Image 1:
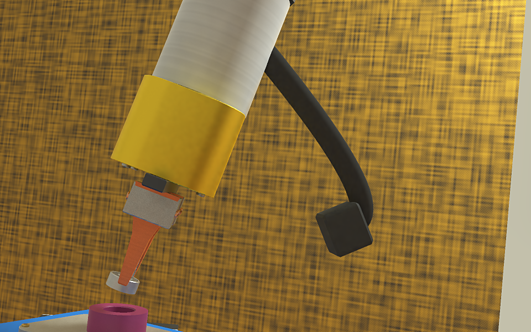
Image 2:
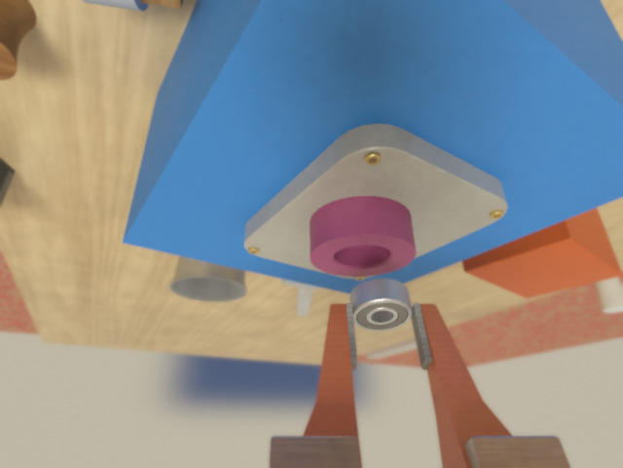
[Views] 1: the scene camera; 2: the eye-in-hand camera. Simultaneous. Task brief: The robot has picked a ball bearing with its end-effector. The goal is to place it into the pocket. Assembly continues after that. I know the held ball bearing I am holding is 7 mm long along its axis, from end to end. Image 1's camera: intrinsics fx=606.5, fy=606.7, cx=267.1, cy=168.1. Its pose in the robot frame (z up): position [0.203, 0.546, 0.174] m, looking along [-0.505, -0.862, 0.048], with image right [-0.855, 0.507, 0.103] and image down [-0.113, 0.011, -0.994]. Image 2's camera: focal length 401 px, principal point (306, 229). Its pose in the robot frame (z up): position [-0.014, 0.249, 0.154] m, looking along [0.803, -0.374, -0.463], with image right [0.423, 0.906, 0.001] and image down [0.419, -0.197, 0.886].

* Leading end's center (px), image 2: (379, 295)
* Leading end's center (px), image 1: (120, 288)
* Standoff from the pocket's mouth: 12.0 mm
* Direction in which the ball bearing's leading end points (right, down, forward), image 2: [0.00, -0.73, 0.68]
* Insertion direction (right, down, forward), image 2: [0.00, -0.89, 0.46]
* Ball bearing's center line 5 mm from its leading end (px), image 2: (381, 310)
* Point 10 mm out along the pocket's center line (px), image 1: (121, 290)

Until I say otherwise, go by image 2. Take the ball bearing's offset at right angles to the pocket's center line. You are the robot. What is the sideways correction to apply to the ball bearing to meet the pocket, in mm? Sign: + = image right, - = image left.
-4.0 mm

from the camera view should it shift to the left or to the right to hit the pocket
to the left
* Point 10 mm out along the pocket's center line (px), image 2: (364, 289)
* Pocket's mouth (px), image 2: (362, 257)

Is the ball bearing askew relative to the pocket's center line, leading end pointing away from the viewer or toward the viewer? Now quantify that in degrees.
Away, 15°
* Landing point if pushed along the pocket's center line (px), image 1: (118, 310)
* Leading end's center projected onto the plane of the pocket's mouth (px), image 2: (375, 257)
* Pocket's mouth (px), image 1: (119, 309)
